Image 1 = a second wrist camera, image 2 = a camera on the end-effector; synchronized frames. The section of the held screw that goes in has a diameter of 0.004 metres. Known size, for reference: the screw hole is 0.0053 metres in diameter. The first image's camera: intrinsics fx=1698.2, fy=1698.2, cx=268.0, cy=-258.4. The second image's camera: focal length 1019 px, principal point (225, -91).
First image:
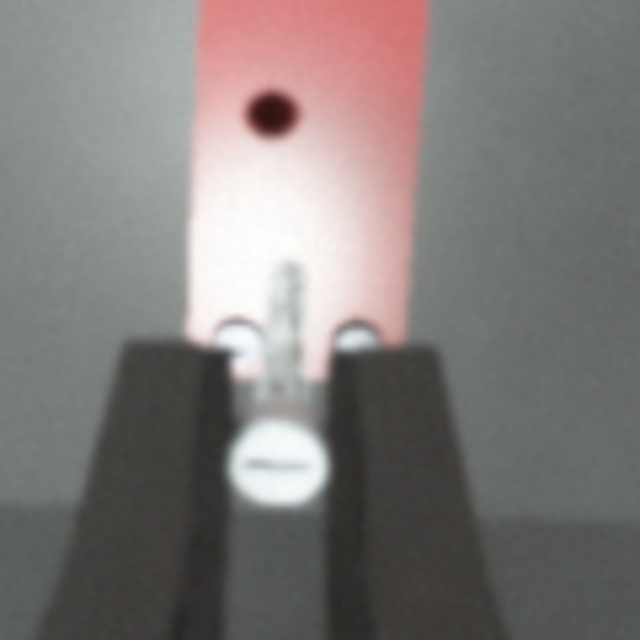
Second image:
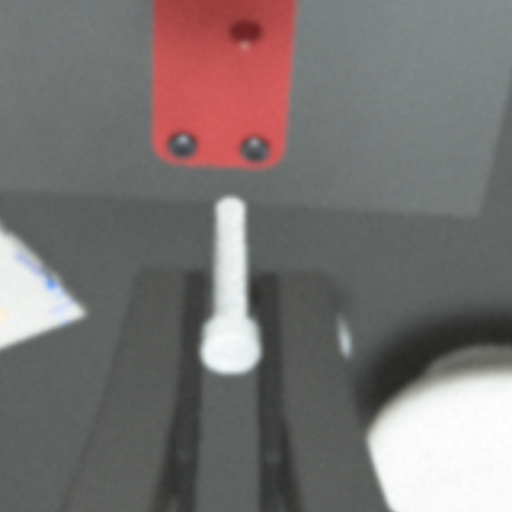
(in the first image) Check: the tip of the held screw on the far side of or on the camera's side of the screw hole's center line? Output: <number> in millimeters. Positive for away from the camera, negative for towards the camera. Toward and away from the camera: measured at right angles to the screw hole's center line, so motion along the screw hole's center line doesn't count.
-4.1
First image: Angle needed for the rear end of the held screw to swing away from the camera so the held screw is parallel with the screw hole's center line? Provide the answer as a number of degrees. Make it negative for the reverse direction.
0
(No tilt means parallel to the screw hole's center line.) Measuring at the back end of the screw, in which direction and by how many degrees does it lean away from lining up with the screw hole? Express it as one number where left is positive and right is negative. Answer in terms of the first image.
+2°
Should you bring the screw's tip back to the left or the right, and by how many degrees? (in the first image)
The left, 2°
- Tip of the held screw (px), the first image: (287, 274)
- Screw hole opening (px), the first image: (272, 115)
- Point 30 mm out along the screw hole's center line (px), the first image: (273, 276)
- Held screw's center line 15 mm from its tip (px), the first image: (282, 383)
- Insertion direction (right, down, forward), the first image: [0.00, -0.30, 0.95]
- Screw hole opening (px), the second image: (245, 34)
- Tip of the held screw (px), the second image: (230, 207)
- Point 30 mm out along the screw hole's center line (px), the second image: (240, 160)
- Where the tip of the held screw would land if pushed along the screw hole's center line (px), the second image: (238, 52)
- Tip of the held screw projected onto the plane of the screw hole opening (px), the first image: (284, 82)
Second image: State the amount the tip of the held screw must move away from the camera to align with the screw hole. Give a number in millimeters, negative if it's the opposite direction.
-4.1
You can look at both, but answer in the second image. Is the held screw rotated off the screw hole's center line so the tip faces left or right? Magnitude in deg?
2° left
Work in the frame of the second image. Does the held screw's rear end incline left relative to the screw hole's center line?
No
